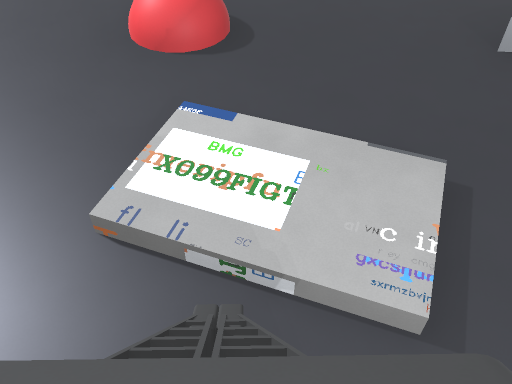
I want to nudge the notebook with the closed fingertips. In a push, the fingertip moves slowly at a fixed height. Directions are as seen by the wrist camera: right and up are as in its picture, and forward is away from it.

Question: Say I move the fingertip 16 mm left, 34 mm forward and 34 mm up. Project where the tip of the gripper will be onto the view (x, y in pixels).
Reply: (188, 221)

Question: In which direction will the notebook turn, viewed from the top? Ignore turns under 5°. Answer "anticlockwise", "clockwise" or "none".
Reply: clockwise
